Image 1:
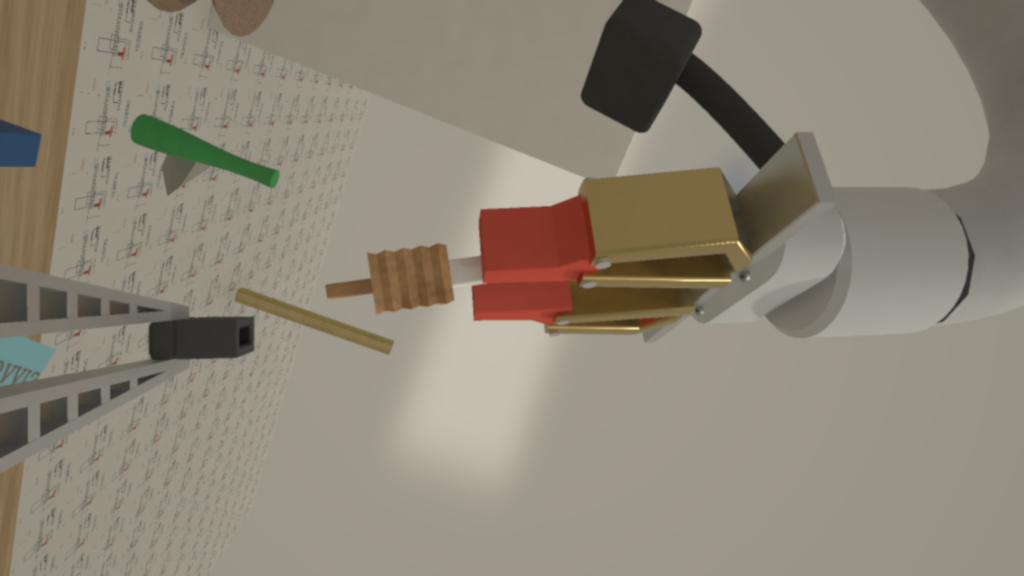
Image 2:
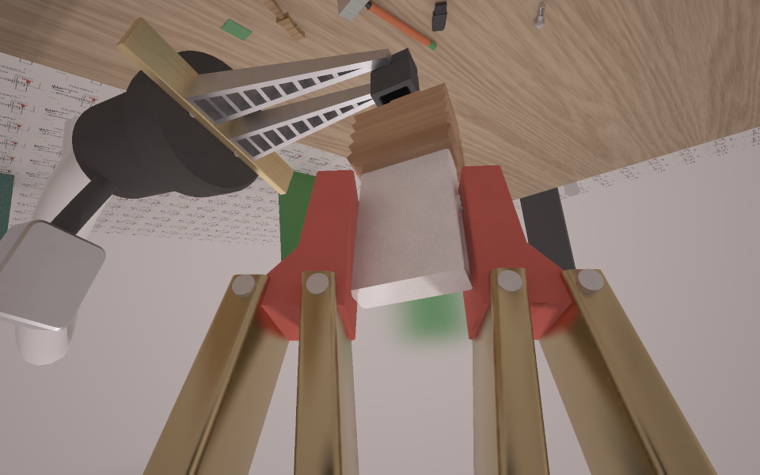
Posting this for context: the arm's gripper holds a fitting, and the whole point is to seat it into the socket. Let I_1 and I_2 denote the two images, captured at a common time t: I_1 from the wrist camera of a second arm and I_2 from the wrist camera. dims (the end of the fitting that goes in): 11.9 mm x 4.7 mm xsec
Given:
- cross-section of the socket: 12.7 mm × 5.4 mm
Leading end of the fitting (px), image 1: [328, 292]
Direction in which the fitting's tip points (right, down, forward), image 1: [-0.97, 0.14, -0.19]
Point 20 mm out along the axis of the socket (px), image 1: [314, 334]
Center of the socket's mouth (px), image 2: [395, 97]
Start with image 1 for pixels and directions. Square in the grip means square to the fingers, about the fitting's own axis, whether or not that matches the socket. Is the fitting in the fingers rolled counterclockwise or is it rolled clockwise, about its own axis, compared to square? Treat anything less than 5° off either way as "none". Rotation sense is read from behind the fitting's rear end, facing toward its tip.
Counterclockwise
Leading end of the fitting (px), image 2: [407, 100]
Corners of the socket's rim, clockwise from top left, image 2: [379, 98], [406, 86], [411, 96], [384, 107]
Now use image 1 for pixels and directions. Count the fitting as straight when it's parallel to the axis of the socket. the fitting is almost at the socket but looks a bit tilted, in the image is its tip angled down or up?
its tip is angled down.
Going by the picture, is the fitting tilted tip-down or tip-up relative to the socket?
tip-down
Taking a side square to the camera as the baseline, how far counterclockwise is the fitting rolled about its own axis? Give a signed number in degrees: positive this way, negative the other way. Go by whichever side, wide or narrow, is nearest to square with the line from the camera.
-3
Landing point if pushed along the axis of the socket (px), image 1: [254, 292]
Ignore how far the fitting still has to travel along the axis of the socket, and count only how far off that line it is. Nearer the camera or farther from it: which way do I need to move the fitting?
Nearer the camera.
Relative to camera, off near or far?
Far
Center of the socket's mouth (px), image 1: [245, 336]
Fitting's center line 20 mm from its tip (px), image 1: [389, 283]
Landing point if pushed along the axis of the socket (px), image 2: [404, 63]
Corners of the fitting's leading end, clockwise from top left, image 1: [325, 284], [329, 286], [331, 299], [327, 298]
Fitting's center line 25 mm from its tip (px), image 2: [407, 142]
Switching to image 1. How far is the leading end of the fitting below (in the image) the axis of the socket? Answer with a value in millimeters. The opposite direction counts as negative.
-13.7
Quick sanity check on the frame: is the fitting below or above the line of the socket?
Above
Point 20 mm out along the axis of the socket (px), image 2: [397, 129]
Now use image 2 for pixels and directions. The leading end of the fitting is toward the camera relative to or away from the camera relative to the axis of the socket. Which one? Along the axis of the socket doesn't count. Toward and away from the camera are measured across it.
Toward
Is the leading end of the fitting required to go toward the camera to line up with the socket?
No
